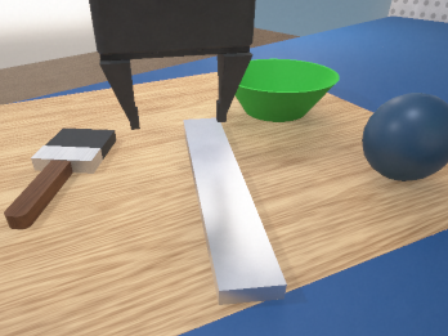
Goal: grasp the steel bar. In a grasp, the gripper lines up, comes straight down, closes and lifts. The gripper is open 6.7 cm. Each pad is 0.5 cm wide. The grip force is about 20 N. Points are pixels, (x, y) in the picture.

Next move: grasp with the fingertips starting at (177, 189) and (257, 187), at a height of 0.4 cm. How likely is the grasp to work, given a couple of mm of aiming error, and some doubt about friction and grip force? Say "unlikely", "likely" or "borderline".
likely
